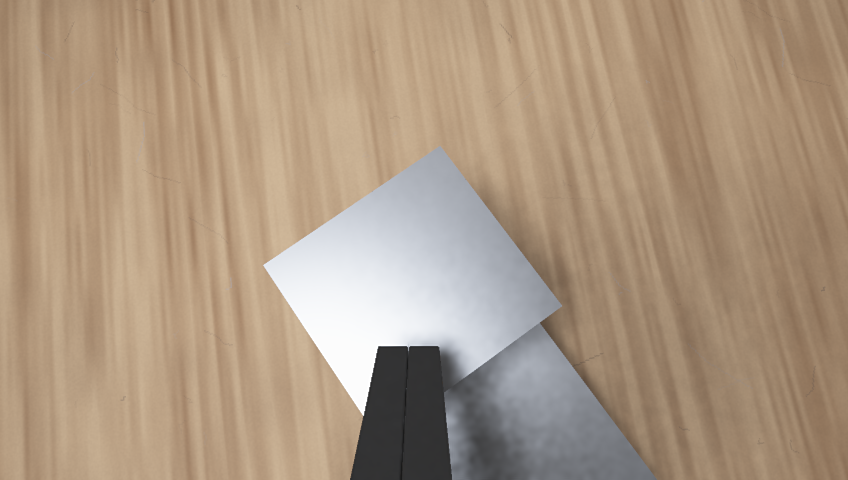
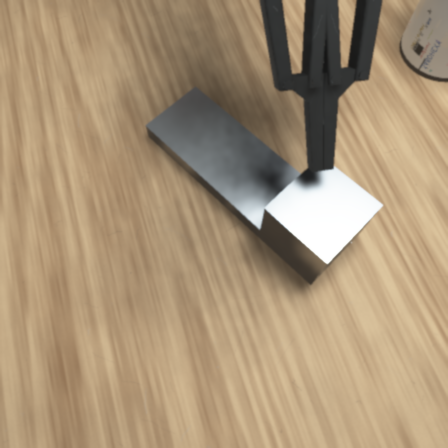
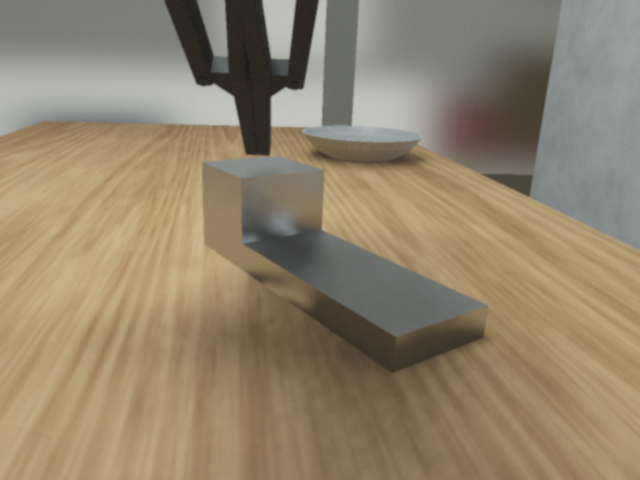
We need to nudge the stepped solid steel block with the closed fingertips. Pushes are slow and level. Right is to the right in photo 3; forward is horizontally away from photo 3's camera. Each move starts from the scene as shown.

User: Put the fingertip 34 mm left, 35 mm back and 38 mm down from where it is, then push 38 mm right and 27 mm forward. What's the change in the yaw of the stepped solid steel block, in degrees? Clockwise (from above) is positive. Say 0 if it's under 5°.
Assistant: 9

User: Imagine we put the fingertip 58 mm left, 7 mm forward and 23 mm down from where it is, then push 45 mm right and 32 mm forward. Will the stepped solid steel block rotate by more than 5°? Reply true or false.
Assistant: true

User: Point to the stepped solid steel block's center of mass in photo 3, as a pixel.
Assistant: (294, 237)

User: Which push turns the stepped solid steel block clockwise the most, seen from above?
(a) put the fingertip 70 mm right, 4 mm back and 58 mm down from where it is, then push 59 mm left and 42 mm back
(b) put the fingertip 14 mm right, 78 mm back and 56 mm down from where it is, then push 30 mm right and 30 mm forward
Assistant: (a)

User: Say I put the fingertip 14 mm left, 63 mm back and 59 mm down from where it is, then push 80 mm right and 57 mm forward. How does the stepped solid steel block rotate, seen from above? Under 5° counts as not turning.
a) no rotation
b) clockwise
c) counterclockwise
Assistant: c

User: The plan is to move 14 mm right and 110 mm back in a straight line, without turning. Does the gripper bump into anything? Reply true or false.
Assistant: false

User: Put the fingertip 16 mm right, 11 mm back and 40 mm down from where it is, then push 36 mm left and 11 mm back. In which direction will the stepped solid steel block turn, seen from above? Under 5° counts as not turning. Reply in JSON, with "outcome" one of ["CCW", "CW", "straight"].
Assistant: {"outcome": "straight"}

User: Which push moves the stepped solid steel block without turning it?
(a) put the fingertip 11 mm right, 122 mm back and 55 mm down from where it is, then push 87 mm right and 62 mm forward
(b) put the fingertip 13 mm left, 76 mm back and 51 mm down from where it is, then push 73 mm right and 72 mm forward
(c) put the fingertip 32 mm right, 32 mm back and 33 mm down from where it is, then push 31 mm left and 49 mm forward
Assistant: (c)

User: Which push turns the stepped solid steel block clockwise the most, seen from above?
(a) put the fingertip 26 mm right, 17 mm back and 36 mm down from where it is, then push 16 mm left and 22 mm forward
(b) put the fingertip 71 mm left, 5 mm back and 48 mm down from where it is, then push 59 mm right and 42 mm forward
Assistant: (b)

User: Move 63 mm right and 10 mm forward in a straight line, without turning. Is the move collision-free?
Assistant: Yes.
